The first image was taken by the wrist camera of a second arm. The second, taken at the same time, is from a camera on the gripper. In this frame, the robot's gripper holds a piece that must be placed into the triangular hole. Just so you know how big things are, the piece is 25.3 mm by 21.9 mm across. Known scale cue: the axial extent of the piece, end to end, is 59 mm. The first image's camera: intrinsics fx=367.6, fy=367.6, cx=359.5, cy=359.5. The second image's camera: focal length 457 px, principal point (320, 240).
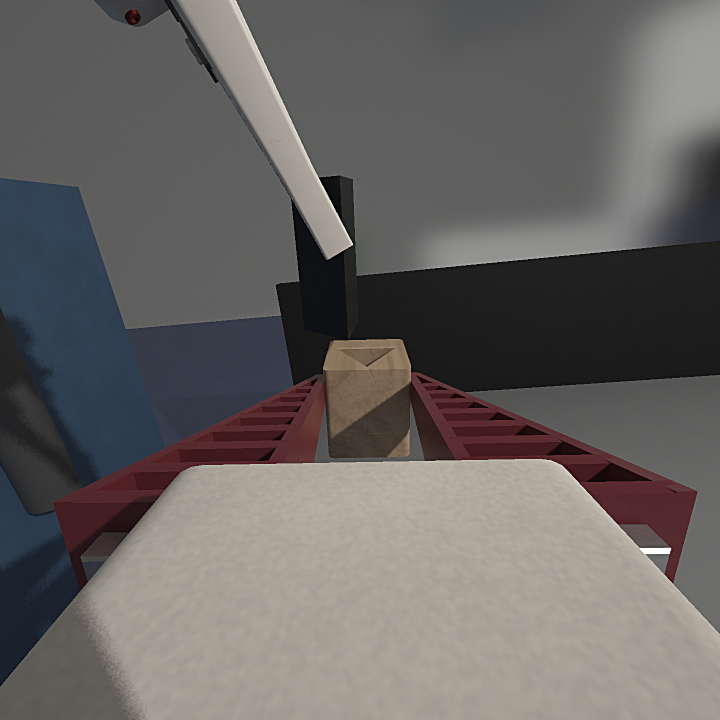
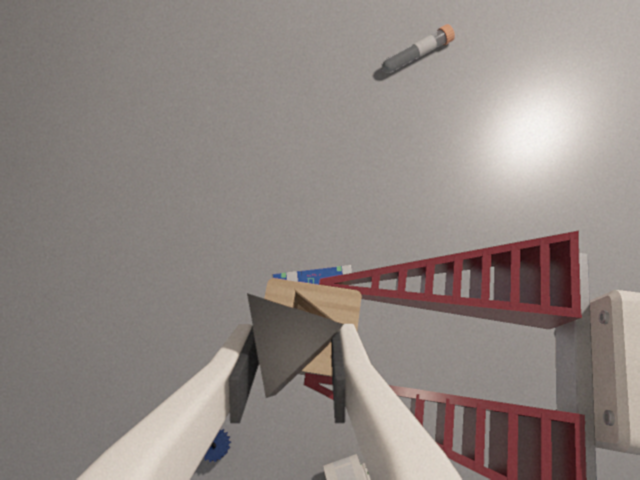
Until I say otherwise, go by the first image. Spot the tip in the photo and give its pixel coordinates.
(336, 330)
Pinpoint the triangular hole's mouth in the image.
(366, 353)
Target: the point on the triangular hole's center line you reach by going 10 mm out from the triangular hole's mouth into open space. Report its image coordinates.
(366, 330)
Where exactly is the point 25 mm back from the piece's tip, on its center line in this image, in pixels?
(333, 271)
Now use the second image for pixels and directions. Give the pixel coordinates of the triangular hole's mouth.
(308, 326)
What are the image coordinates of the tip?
(289, 354)
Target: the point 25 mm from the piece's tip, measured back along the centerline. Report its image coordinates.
(287, 348)
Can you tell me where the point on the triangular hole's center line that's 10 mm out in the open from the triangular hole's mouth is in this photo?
(307, 322)
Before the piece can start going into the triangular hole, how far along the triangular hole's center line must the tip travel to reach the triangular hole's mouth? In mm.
9.1 mm
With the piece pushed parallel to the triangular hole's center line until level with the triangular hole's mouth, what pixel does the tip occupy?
(290, 356)
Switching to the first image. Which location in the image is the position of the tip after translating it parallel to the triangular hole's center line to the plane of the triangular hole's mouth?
(338, 350)
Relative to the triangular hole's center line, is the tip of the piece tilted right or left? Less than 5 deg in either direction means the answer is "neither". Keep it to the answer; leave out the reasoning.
neither
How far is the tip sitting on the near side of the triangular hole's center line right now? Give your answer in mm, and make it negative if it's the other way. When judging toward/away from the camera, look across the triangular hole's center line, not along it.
-5.4
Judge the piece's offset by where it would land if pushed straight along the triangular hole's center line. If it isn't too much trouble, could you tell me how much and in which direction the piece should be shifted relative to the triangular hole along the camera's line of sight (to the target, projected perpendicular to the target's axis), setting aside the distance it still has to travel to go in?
5.4 mm toward the camera
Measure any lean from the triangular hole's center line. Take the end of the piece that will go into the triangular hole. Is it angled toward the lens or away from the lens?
Away from the lens
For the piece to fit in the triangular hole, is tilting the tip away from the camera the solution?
No
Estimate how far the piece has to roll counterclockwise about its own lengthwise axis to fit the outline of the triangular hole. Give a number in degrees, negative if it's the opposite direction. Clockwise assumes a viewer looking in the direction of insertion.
-21
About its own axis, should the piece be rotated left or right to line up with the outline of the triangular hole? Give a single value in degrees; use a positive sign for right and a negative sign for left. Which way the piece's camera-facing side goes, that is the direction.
-21
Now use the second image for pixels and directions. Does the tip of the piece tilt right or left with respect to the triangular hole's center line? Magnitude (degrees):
3 deg left
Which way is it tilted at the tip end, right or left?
left
